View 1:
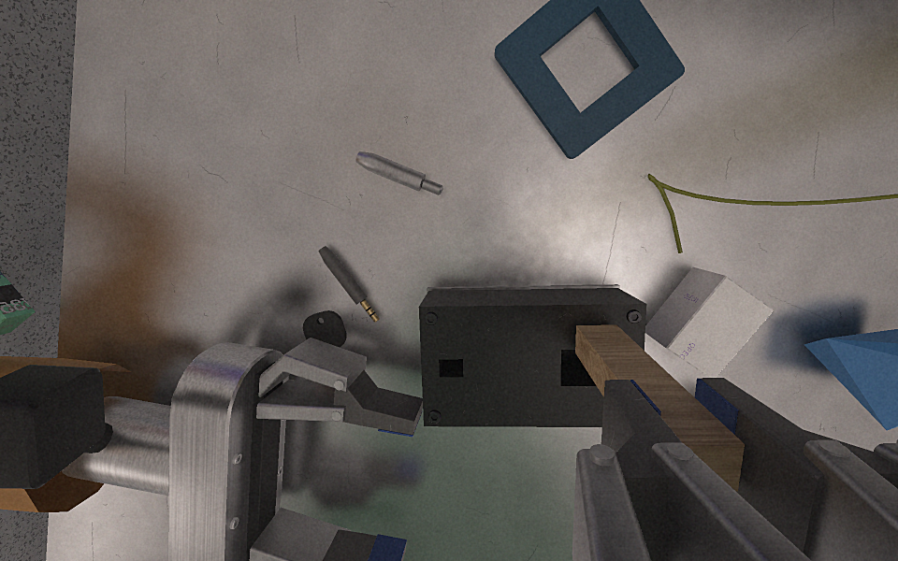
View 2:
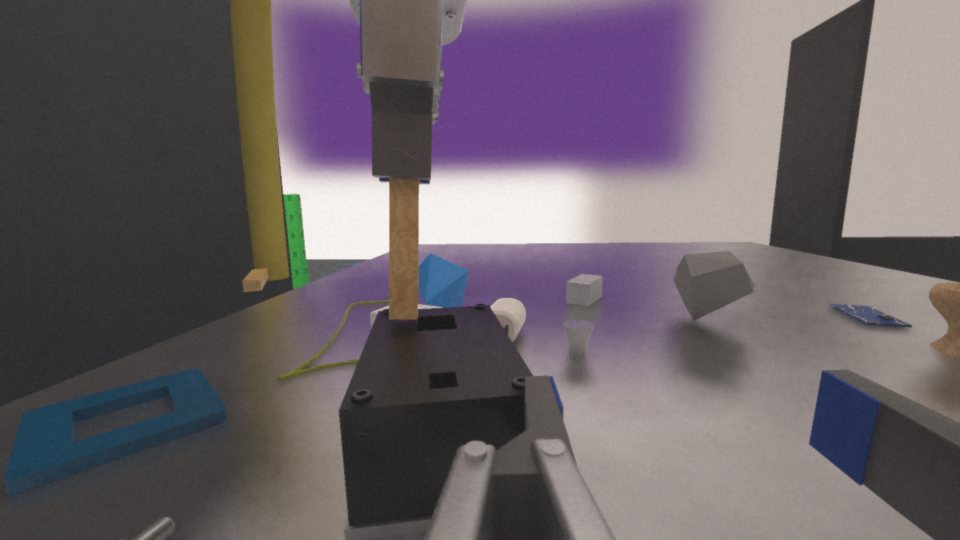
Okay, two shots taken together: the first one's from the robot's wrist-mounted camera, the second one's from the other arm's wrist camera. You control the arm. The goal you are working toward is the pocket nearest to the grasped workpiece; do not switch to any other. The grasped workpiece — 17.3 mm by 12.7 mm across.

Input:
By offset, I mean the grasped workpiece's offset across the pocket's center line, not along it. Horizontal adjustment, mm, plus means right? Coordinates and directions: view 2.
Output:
14.9 mm
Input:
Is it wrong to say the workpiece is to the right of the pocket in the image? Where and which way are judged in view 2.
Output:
Yes
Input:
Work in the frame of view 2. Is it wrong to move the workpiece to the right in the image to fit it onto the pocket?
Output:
No
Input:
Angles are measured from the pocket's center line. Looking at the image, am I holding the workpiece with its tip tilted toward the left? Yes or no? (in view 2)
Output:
Yes
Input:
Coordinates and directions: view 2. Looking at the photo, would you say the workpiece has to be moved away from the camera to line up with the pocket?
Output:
No
